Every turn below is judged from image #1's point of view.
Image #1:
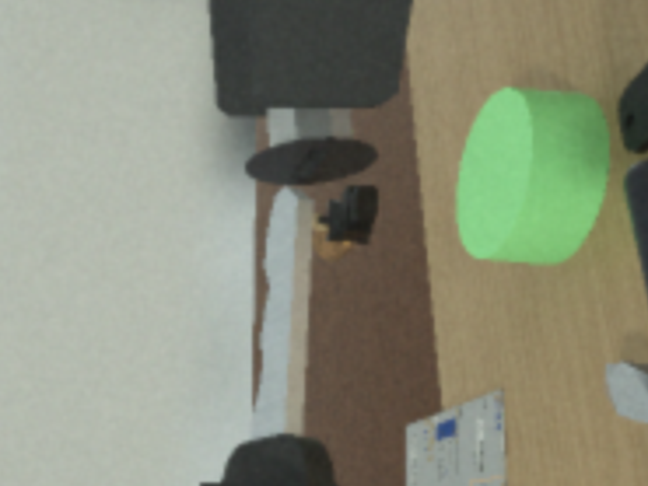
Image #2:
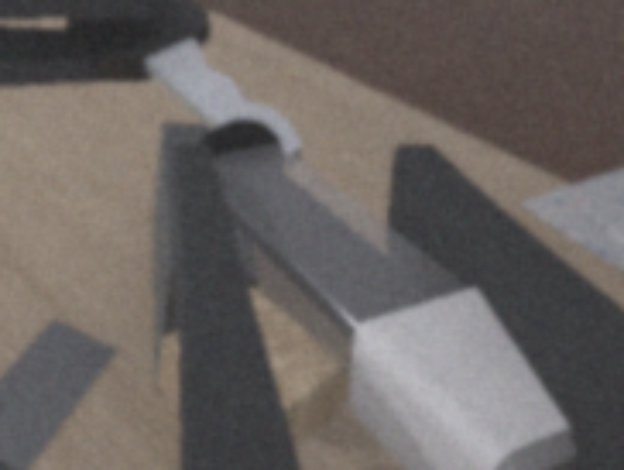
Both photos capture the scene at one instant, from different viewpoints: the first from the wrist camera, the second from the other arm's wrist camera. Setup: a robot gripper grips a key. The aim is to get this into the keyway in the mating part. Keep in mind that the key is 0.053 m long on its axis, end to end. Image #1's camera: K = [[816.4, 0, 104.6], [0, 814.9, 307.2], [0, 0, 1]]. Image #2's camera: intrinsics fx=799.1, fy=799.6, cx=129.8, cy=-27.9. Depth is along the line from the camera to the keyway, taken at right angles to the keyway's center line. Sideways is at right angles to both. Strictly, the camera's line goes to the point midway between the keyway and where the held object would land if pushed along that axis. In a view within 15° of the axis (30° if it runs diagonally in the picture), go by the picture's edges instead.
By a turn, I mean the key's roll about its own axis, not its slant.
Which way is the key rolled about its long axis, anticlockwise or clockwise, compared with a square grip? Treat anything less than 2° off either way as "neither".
clockwise
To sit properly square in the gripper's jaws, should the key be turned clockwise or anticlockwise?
anticlockwise
